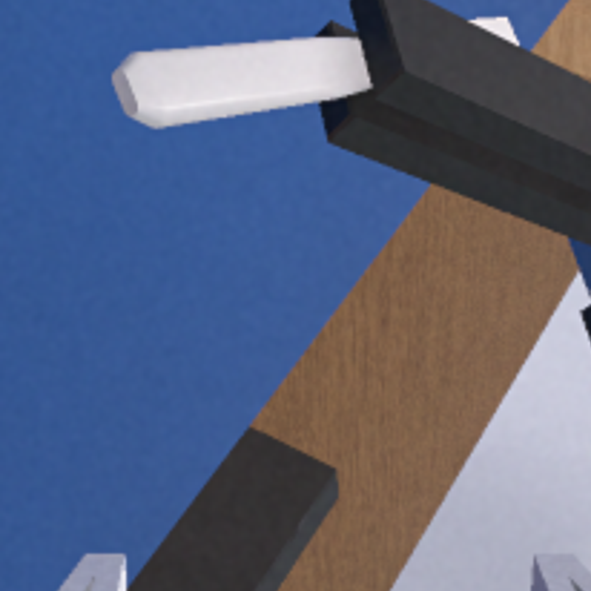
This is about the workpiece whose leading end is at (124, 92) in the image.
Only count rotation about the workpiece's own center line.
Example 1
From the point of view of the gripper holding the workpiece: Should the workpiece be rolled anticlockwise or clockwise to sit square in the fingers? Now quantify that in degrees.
13° clockwise
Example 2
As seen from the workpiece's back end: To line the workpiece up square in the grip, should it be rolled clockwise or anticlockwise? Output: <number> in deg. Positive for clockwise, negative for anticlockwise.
13
